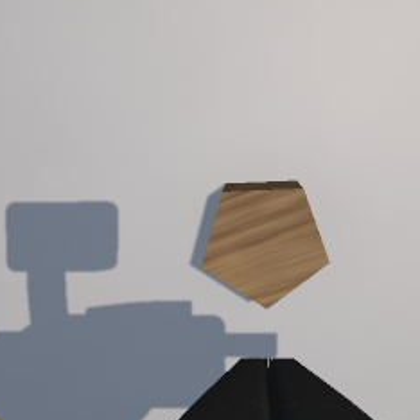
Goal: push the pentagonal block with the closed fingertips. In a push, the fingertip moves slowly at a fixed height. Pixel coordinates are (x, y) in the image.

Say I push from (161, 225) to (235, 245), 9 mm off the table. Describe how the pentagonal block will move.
It slides, and turns counterclockwise by about 20° (seen from above).
